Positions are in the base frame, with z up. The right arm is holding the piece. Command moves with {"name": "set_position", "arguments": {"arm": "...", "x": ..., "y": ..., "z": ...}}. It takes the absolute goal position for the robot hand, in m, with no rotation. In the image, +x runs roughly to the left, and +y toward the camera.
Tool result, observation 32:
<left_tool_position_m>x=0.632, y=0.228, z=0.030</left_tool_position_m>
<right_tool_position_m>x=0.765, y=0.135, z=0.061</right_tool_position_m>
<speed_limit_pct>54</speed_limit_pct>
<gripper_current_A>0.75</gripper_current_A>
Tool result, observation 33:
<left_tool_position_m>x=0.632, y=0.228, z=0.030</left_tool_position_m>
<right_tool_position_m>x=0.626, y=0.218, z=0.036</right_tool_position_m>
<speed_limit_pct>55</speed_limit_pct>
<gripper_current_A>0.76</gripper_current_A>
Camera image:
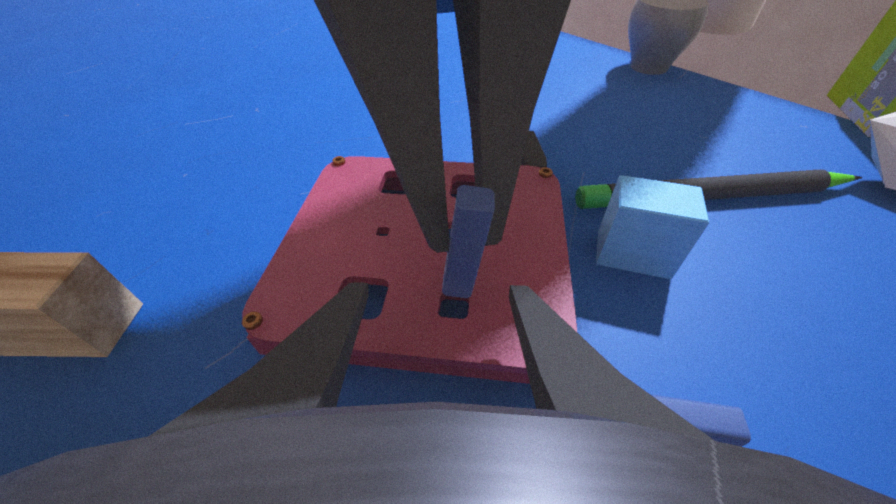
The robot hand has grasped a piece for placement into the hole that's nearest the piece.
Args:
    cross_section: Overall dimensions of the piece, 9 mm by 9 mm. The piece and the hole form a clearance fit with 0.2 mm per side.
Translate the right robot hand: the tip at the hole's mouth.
{"name": "set_position", "arguments": {"arm": "right", "x": 0.627, "y": 0.222, "z": 0.030}}
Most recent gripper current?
0.76 A
